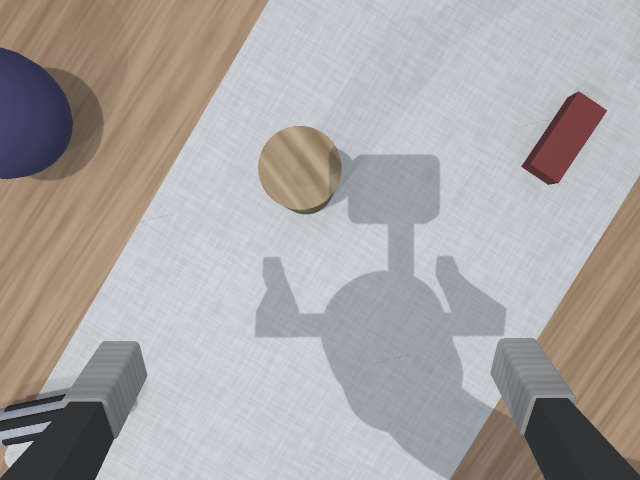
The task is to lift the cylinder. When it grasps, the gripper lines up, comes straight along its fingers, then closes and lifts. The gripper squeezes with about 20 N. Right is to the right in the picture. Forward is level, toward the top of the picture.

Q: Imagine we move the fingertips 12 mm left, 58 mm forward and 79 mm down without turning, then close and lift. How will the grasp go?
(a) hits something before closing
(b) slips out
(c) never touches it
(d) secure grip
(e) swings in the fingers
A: d

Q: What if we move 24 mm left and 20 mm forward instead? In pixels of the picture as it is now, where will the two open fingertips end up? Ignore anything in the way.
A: (49, 282) and (401, 280)

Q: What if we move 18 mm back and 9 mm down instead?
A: (159, 409) and (478, 407)

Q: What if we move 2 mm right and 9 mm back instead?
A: (151, 395) and (499, 392)

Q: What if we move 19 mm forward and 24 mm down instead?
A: (176, 273) and (461, 271)

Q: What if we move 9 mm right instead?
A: (177, 359) and (526, 356)

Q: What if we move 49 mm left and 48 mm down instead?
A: (66, 318) and (308, 316)
